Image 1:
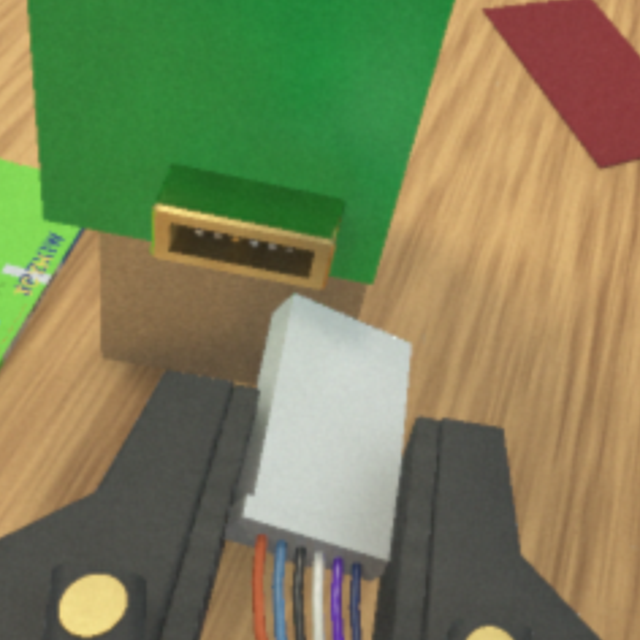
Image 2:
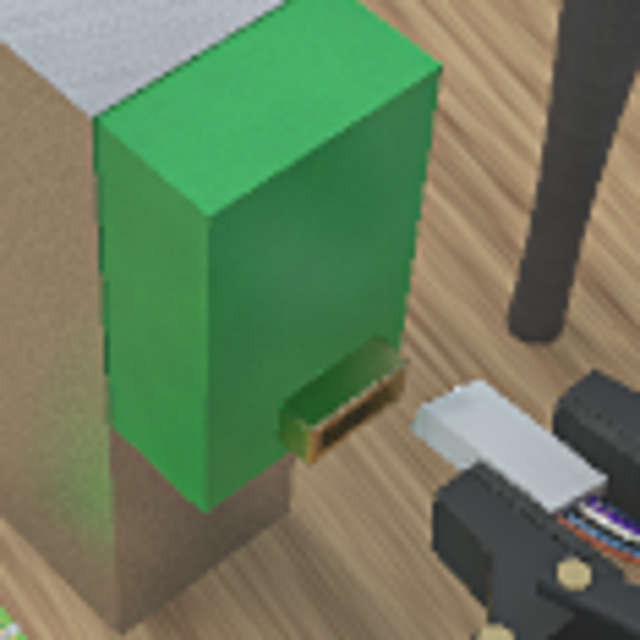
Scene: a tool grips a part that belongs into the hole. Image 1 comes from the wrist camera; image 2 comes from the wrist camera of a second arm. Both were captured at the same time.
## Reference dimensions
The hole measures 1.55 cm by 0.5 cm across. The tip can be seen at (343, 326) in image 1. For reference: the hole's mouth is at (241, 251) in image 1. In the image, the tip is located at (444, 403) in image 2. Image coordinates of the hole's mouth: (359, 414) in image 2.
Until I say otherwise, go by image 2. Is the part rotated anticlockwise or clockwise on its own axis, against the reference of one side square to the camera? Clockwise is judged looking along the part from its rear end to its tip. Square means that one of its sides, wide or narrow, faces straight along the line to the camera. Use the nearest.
anticlockwise
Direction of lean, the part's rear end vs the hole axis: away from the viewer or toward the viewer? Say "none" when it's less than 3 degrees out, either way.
none
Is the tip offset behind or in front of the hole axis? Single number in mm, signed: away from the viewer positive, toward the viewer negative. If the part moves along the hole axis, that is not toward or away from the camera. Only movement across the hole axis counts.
9
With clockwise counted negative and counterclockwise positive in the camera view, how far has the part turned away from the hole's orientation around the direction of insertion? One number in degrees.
-23°
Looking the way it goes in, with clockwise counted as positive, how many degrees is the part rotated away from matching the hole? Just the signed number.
+23
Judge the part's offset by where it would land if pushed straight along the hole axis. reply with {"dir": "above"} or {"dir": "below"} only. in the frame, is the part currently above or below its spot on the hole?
{"dir": "above"}
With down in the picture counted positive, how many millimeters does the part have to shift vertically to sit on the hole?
9 mm
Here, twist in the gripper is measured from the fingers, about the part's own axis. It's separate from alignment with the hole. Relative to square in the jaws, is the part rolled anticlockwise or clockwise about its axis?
clockwise
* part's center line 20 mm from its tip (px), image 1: (318, 499)
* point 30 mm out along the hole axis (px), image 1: (159, 512)
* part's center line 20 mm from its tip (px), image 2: (548, 485)
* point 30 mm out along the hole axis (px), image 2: (509, 548)
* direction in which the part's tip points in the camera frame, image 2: [-0.69, -0.60, 0.40]
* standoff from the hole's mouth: 5 mm
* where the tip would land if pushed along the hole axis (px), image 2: (419, 381)
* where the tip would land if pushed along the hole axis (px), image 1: (351, 289)
